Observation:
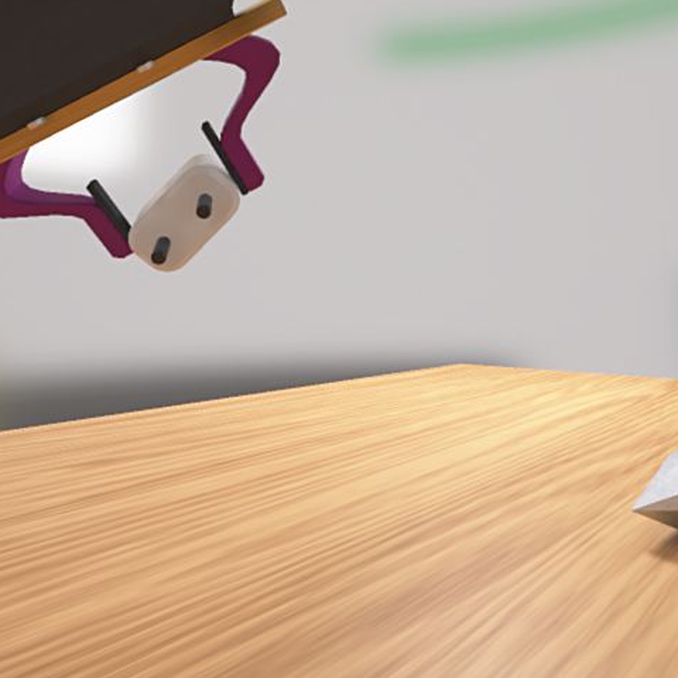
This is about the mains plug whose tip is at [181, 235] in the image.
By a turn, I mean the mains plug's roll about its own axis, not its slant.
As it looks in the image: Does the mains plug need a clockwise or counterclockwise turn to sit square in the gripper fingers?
Clockwise
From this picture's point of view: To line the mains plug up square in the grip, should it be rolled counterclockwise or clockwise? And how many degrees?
Clockwise, 17°
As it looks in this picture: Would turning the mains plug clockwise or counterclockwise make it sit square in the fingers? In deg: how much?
Clockwise, 17°
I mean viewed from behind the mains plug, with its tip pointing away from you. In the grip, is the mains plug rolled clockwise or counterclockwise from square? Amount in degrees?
Clockwise, 17°
